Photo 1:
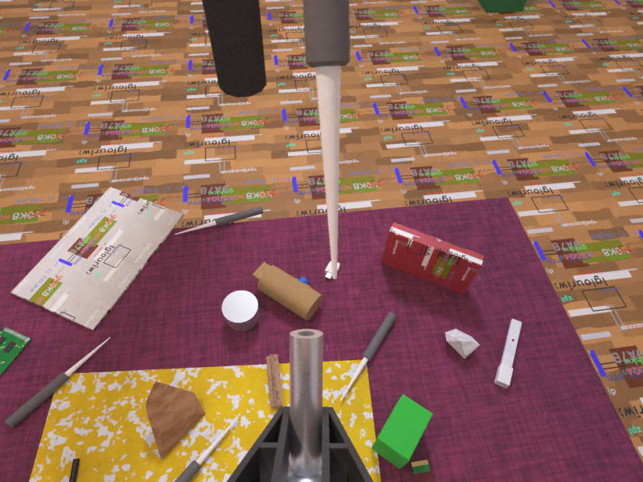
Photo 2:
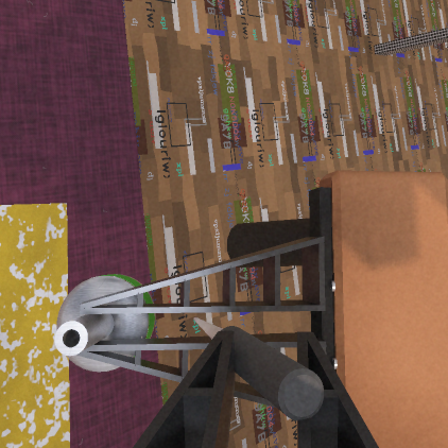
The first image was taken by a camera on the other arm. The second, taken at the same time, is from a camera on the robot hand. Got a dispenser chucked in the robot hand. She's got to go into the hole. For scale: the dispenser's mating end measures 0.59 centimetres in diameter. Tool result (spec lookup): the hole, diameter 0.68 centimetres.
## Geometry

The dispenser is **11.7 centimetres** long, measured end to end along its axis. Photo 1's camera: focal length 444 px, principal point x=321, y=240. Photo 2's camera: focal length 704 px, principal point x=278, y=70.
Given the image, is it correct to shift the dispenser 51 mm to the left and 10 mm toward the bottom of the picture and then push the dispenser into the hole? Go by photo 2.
No. Swing the dispenser's rear end 16° to the left and 2° toward the top of the picture, pivoting on its leading end. Then make that move, and slide it straight in.
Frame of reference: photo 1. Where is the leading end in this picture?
x=334, y=277
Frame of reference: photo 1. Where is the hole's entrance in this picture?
x=306, y=333
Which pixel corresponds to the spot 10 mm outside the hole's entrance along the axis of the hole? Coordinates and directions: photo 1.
x=306, y=308
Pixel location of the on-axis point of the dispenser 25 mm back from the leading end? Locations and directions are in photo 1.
x=331, y=187
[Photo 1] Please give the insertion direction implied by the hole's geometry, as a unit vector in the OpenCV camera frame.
[-0.01, 1.00, 0.07]
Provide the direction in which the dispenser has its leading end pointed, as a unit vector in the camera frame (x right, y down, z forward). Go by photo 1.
[0.04, 0.94, 0.34]
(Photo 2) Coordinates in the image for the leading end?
x=195, y=318
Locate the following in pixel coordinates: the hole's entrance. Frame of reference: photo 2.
x=71, y=338
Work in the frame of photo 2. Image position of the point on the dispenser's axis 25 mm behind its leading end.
x=209, y=329
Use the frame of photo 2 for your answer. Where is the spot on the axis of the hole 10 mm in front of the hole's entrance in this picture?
x=64, y=341
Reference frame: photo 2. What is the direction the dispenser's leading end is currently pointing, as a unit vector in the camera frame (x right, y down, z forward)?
[-0.30, 0.19, 0.93]
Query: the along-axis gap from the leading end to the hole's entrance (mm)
30
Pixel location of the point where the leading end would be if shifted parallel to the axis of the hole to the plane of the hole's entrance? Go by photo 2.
x=201, y=311
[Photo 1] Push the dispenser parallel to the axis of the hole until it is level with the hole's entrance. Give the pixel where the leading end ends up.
x=333, y=386
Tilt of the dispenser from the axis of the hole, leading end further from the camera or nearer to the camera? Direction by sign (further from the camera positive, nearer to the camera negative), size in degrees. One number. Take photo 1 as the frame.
16
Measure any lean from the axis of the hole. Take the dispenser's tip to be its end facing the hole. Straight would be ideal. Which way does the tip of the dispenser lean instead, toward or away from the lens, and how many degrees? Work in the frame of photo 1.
Away from the lens, 16°
